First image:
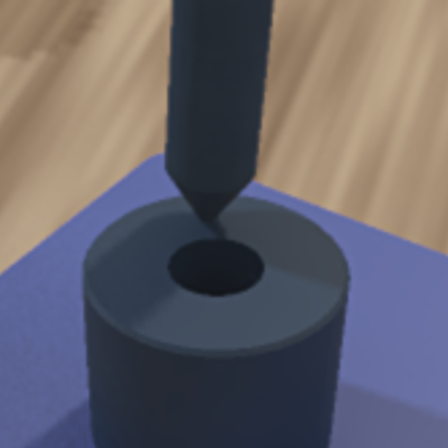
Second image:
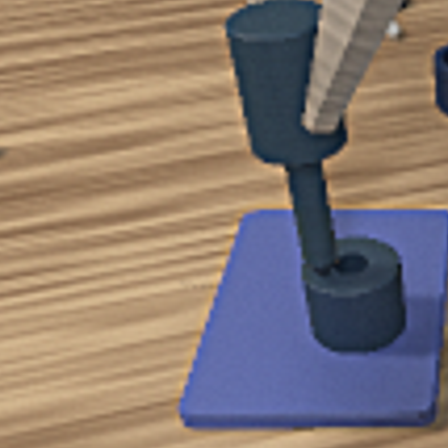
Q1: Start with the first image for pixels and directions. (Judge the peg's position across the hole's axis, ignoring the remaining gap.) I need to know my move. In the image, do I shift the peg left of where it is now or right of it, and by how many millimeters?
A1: Right of it, 0.9 mm
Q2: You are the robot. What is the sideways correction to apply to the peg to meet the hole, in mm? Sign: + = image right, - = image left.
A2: +0.9 mm
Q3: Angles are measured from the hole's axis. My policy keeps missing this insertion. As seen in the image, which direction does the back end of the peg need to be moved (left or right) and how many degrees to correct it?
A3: Left, 3 degrees
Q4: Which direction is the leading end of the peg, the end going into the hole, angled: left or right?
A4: left
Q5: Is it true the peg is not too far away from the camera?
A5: No
